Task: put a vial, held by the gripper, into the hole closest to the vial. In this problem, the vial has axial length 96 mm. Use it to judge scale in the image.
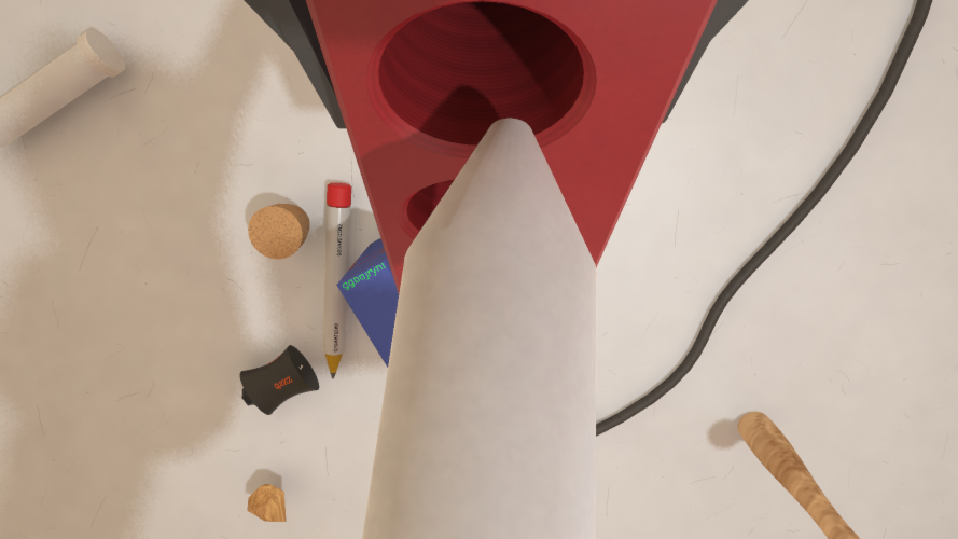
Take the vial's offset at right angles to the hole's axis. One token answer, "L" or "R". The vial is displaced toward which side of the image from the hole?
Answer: R
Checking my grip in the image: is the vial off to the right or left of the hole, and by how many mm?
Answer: Right, 3.1 mm
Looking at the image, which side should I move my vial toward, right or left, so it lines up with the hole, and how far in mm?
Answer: Left, 3.1 mm
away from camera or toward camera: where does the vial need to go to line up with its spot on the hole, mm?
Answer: toward camera, 4.7 mm
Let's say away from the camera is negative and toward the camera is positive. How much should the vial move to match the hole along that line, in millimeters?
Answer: +4.7 mm
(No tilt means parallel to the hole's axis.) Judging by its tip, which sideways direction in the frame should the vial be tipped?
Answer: Left
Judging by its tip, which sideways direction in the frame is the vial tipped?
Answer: Right
